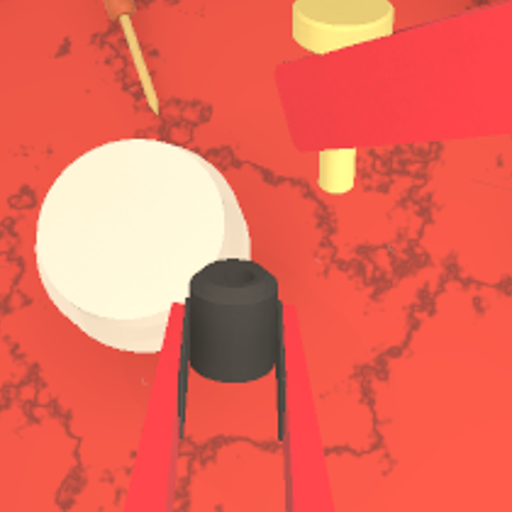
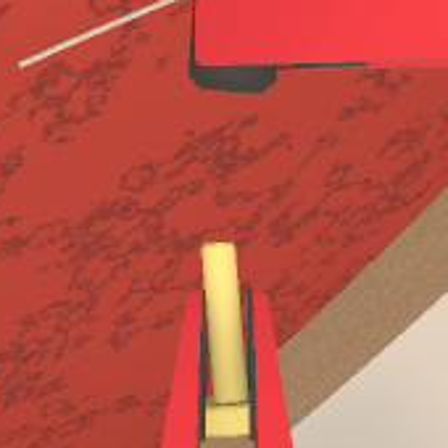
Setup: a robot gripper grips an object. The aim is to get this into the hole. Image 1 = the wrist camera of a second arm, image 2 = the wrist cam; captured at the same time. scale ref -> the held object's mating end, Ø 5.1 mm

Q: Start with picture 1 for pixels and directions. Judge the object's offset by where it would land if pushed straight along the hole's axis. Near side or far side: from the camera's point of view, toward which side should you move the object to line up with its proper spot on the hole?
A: Far side

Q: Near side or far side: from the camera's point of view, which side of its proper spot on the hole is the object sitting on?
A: Near side

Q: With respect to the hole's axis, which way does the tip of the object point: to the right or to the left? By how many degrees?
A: 1° right

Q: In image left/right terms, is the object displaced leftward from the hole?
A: No

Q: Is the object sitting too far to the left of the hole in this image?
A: No

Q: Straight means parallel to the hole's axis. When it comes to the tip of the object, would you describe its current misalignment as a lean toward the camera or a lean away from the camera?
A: Away

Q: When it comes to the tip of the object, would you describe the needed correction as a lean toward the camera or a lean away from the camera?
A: Toward
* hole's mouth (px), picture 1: x=238, y=276
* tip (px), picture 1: x=336, y=186
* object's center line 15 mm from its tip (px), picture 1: x=339, y=97
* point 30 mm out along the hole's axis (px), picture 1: x=241, y=104
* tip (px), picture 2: x=217, y=242
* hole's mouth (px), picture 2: x=232, y=91
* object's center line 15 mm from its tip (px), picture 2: x=226, y=339
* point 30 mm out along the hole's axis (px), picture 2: x=219, y=265
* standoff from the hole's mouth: 22.6 mm
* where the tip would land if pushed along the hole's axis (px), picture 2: x=228, y=95
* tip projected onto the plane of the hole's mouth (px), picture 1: x=328, y=322
